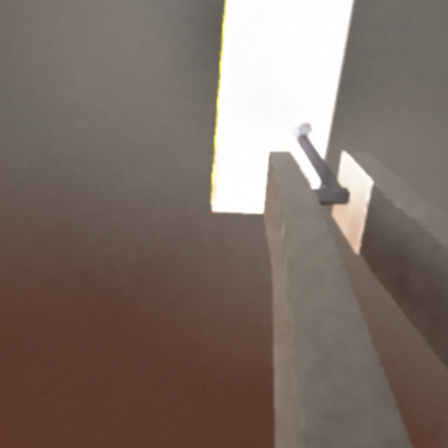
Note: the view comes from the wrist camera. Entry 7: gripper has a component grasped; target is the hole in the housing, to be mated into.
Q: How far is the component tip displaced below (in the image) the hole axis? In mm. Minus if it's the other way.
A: 3.3

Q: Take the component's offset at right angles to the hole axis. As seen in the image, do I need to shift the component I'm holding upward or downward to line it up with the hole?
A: upward

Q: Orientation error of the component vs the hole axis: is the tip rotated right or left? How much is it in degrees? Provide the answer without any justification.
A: left, 4°

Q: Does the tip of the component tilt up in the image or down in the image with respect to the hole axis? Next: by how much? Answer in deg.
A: up, 9°

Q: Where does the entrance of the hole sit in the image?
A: (305, 129)

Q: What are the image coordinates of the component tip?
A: (302, 139)

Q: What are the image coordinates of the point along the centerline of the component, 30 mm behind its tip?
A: (334, 189)

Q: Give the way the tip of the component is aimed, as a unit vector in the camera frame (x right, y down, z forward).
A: [-0.06, -0.49, 0.87]

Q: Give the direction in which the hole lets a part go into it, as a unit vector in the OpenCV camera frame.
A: [0.02, -0.35, 0.94]

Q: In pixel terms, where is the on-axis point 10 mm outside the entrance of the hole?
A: (313, 139)

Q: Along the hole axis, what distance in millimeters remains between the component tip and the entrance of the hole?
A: 1.4 mm

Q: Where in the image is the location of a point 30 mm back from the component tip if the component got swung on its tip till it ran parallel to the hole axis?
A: (329, 176)

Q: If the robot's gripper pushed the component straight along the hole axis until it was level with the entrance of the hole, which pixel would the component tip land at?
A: (301, 137)
